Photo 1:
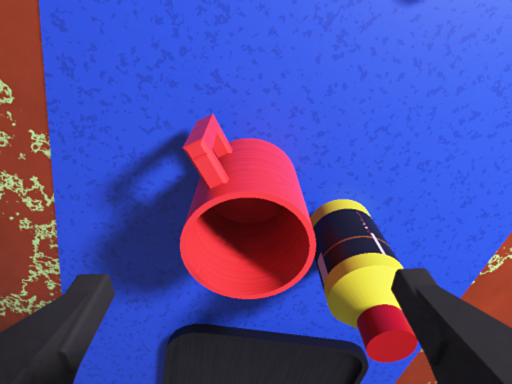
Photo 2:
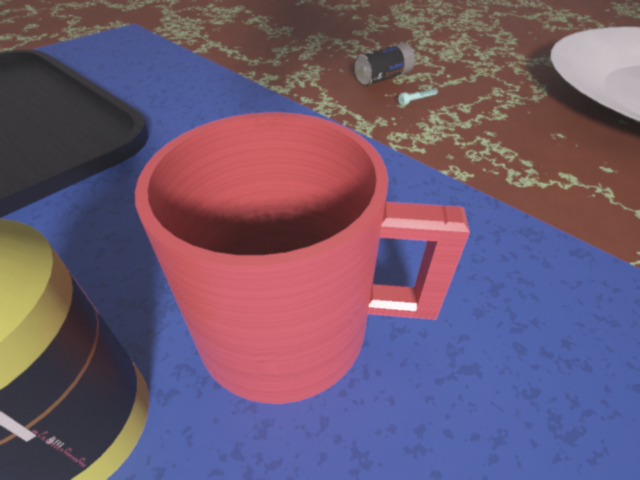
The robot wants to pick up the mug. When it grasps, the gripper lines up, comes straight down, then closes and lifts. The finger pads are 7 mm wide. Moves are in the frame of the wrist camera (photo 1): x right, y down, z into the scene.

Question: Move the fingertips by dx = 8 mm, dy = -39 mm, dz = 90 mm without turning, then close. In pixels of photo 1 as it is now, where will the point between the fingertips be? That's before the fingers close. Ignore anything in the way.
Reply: (268, 173)

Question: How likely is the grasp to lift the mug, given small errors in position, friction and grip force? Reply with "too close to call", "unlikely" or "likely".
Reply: likely

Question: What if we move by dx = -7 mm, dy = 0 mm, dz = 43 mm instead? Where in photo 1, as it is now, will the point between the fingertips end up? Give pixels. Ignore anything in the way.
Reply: (238, 254)

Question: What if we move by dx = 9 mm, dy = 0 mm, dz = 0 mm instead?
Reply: (281, 281)

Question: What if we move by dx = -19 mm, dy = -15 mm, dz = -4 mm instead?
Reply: (186, 235)

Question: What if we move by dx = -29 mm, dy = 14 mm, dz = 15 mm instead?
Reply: (171, 310)
